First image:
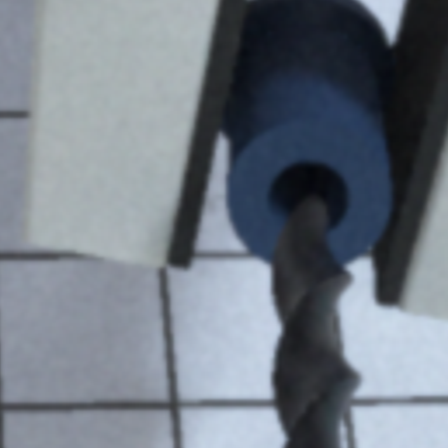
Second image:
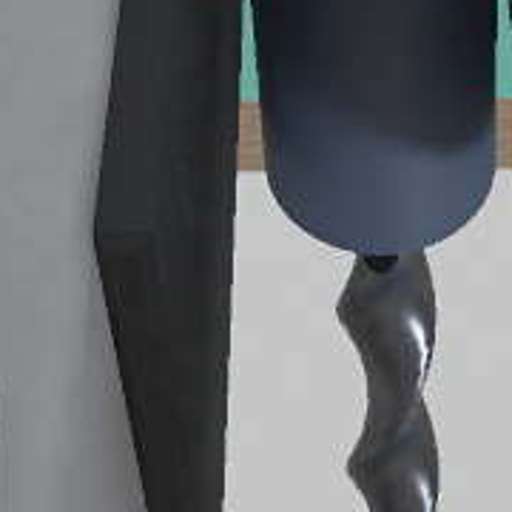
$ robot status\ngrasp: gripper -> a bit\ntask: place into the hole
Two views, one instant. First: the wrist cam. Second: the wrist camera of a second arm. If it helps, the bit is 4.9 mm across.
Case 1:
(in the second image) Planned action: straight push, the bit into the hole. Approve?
Yes. It's lined up and straight, so slide it straight in.
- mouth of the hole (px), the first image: [308, 199]
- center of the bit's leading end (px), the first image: [309, 231]
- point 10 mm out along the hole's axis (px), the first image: [311, 267]
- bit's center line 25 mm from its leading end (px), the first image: [319, 436]
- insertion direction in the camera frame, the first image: [-0.01, -0.55, 0.83]
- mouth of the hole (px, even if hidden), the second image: [379, 154]
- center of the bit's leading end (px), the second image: [382, 228]
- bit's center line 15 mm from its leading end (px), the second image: [390, 429]
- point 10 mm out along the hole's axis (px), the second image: [385, 300]
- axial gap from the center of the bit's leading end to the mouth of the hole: 4.9 mm
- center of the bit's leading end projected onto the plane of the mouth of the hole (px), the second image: [379, 154]
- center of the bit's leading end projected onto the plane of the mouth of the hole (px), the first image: [308, 199]
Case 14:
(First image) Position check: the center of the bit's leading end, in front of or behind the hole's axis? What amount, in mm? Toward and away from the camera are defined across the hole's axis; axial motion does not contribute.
0.0 mm
